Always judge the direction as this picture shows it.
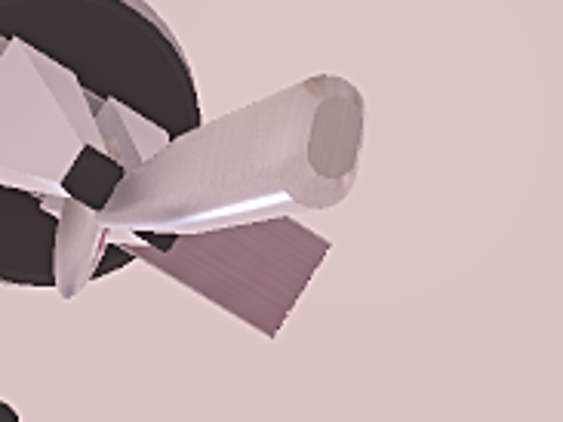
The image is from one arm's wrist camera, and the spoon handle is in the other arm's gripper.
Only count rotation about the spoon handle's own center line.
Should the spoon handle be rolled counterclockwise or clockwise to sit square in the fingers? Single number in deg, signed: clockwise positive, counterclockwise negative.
18
